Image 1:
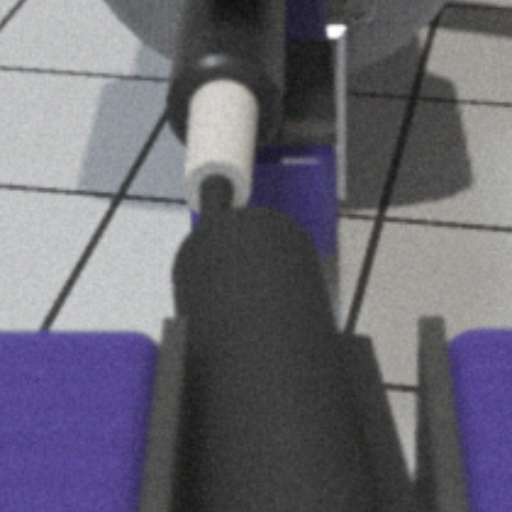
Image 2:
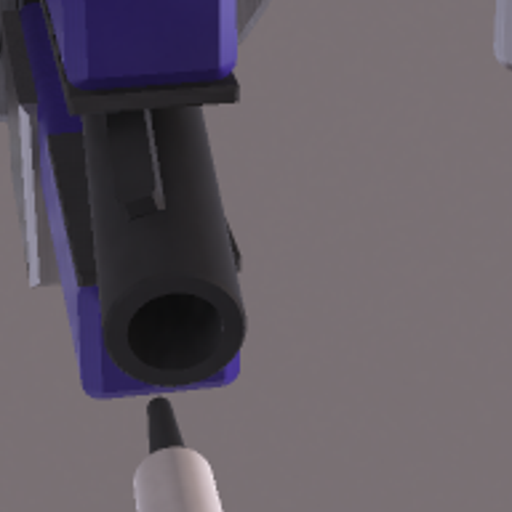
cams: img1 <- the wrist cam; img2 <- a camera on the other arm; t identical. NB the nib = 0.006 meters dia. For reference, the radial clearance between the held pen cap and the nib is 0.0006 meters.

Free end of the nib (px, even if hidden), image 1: [211, 250]
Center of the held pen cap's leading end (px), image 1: [245, 270]
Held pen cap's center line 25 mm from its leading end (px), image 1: [283, 491]
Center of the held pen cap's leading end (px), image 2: [175, 332]
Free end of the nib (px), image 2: [159, 407]
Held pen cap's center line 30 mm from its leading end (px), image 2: [144, 132]
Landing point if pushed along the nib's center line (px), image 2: [184, 372]
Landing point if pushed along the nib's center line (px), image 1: [247, 228]

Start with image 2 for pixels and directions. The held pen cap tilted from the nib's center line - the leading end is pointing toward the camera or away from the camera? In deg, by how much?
Away, 7°

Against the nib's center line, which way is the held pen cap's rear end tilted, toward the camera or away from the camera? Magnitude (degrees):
Toward, 7°

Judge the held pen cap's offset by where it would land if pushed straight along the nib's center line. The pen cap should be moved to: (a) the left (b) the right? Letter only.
a

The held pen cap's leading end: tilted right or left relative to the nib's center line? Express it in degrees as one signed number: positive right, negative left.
-2

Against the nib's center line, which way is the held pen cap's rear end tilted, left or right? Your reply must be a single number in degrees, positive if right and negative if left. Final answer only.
2

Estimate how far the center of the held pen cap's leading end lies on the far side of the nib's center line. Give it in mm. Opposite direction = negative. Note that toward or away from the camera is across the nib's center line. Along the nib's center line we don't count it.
-2.5

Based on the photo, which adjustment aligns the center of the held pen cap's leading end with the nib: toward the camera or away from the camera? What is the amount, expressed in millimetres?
Away, 2.5 mm
